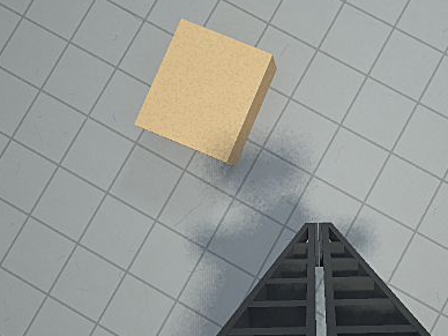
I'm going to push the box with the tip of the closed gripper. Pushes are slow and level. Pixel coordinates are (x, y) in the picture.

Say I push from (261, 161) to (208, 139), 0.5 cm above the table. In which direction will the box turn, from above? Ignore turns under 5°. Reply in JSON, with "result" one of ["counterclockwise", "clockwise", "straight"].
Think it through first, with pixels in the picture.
In the picture, it goes mostly left.
The center of mass is at (209, 95). Projected to the push's height, it's at (213, 99).
The push's line passes below the center of mass.
Pushing left, below the center of mass, turns it clockwise.
Answer: {"result": "clockwise"}
